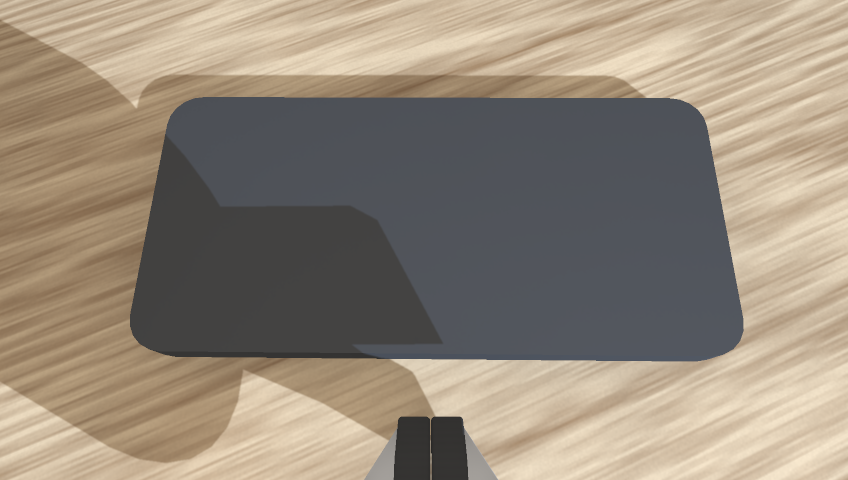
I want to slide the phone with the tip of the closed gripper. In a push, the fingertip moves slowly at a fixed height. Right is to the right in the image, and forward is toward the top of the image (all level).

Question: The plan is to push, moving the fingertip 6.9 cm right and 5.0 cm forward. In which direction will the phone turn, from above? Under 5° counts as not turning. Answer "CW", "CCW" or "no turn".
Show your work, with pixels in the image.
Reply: The push goes from (430, 434) to (696, 230).
In the image, it goes mostly right.
The center of mass is at (434, 221).
The push's line passes below the center of mass.
Pushing right, below the center of mass, turns it counterclockwise.
Answer: CCW
